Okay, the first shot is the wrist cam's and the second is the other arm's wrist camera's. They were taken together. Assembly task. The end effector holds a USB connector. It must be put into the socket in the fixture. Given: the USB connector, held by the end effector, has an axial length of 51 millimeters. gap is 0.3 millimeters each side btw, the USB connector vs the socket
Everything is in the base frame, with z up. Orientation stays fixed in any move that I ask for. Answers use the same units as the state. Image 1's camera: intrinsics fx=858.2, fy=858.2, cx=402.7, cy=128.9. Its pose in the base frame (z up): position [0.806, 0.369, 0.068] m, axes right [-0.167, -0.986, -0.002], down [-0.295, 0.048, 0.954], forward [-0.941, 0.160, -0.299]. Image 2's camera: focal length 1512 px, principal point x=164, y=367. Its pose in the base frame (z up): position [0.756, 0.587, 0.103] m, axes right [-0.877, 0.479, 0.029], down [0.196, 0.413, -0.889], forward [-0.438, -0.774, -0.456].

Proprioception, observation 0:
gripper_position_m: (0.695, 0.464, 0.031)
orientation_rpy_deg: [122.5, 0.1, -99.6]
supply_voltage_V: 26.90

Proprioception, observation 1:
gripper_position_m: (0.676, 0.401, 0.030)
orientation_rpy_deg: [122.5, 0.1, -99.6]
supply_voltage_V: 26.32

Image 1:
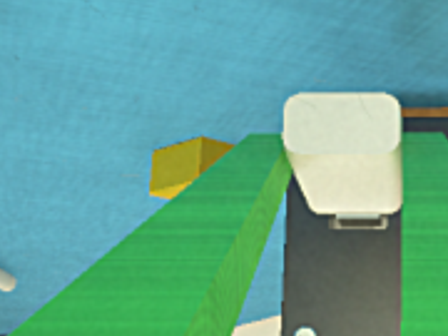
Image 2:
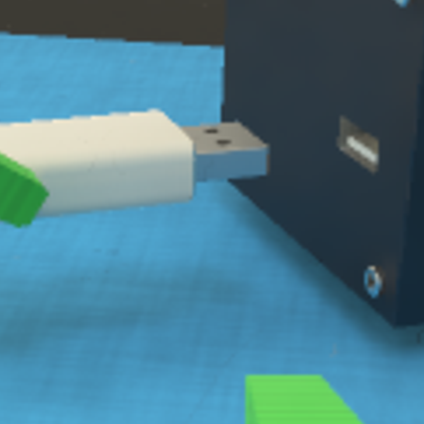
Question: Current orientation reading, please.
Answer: [122.5, 0.1, -99.6]
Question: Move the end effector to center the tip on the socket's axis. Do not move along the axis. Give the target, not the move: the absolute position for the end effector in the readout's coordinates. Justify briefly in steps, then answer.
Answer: Now at (0.676, 0.401, 0.030)
Move by (0.000, 0.001, -0.001)
x: 0.676 + 0.000 = 0.676
y: 0.401 + 0.001 = 0.402
z: 0.030 - 0.001 = 0.029
Final answer: (0.676, 0.402, 0.029)
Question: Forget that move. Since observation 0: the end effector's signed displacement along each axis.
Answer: (-0.019, -0.063, -0.001)
